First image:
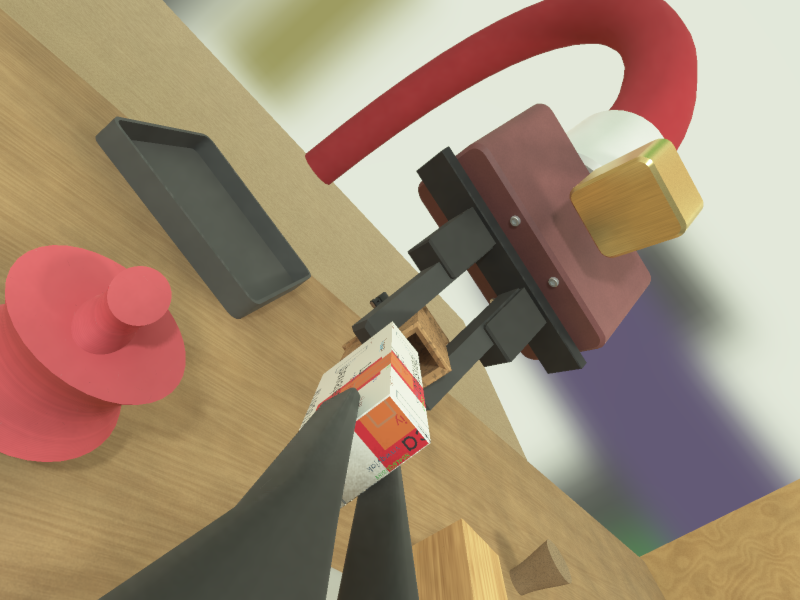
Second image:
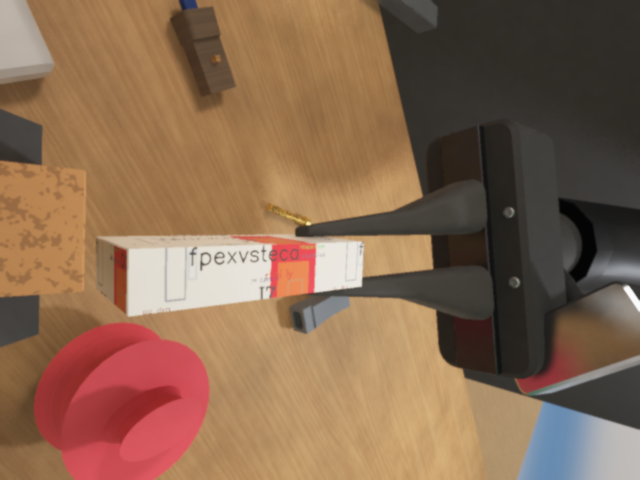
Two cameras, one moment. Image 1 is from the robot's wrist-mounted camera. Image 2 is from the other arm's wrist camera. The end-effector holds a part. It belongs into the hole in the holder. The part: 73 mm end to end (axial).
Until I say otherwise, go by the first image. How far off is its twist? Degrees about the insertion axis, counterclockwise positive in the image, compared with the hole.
+4.0
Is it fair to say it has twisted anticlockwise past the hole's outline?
Yes
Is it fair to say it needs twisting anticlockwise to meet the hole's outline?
No
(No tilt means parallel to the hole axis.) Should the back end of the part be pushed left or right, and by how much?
Left, 2.2°
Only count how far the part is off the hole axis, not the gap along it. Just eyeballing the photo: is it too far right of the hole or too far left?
It's too far left.
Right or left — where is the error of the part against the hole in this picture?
Left
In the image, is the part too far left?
Yes
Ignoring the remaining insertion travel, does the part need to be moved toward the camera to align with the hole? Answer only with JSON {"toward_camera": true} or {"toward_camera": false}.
{"toward_camera": false}
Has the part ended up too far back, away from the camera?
No
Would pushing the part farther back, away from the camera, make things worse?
No
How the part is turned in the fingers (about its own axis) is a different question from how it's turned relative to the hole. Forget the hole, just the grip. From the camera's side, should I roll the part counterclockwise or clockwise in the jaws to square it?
clockwise
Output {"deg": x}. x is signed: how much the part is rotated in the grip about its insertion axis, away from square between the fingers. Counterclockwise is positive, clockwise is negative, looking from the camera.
{"deg": 9.1}
